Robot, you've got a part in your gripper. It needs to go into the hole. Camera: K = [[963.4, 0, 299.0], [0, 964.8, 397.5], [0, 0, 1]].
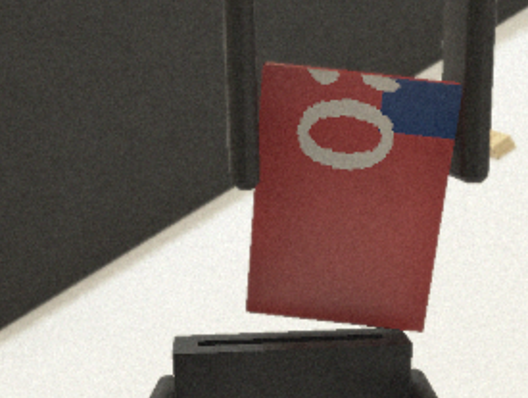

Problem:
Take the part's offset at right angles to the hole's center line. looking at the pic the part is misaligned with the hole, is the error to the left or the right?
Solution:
to the right
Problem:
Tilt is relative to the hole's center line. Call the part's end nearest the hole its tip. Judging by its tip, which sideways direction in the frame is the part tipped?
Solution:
Left
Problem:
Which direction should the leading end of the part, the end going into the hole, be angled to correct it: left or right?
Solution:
right
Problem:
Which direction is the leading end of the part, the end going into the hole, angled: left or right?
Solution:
left
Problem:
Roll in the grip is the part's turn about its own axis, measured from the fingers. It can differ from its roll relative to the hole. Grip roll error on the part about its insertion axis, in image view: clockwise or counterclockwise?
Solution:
clockwise
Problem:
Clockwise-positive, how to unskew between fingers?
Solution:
-9.8°
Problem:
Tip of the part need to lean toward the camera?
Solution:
Yes
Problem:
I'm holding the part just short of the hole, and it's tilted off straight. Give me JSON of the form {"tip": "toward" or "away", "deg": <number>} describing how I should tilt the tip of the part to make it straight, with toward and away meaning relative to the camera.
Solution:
{"tip": "toward", "deg": 8.0}
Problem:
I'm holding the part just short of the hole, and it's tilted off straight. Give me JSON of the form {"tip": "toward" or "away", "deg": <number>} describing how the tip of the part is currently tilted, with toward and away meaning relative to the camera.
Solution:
{"tip": "away", "deg": 8.0}
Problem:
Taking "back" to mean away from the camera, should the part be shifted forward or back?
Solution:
forward
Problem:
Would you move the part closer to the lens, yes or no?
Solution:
Yes
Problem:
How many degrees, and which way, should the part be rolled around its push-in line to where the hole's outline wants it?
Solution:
9.4° counterclockwise.
